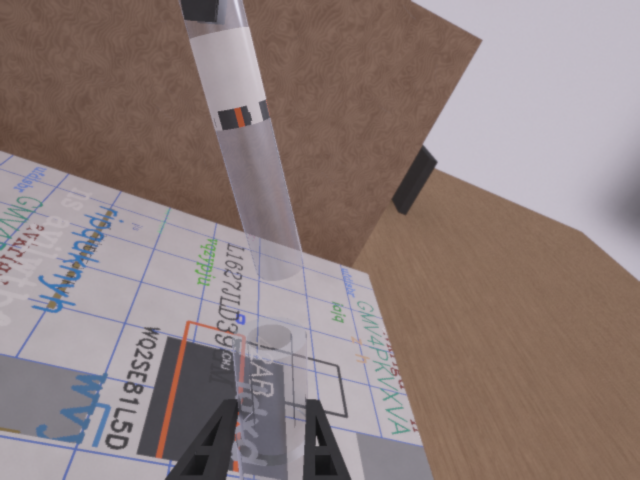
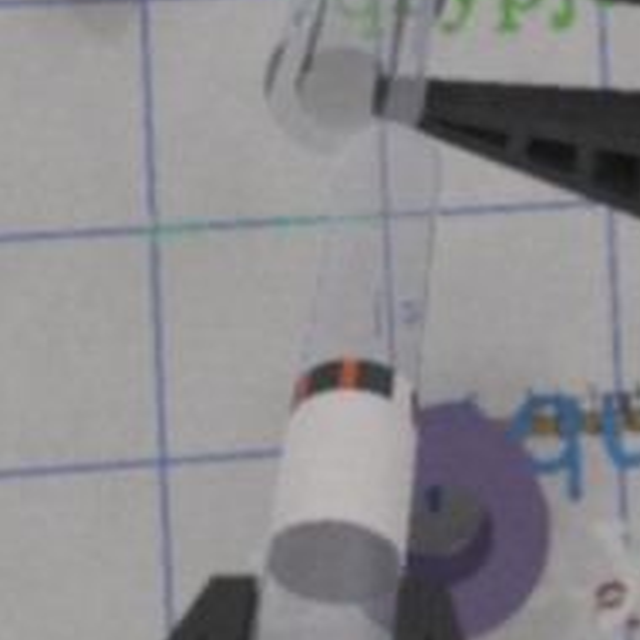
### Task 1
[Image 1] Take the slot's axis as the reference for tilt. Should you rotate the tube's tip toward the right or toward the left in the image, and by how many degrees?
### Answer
Toward the left, 11°
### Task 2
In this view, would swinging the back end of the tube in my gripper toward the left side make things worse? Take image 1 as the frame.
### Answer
Yes
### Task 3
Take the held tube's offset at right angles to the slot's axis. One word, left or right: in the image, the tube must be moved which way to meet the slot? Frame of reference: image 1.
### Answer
left
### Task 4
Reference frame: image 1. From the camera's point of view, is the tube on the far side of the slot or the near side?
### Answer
The near side
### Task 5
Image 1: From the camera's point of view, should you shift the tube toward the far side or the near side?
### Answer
The far side
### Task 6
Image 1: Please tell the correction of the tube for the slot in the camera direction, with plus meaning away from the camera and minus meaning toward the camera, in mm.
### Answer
+7 mm
